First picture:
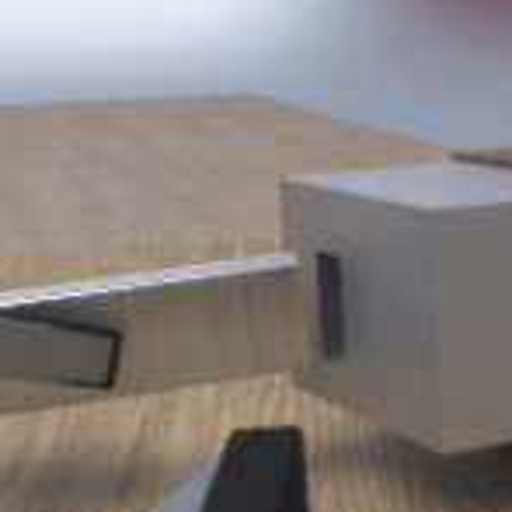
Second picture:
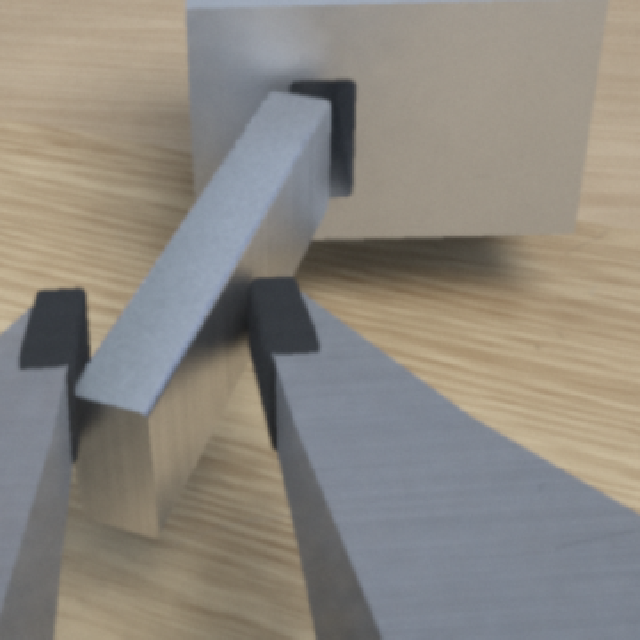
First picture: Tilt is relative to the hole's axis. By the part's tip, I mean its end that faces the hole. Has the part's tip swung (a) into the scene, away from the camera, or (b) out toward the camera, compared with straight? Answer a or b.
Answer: b
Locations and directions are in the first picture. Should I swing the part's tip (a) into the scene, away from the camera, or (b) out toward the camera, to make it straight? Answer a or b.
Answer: a
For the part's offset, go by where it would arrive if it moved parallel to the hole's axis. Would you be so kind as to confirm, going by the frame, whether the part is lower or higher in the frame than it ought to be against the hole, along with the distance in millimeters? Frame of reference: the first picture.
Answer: Higher, 0.7 mm
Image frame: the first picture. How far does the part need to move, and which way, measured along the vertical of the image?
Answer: 0.7 mm toward the bottom
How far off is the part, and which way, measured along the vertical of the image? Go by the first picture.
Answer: 0.7 mm toward the top
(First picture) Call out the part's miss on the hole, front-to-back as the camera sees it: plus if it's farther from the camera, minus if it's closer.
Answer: +4.1 mm
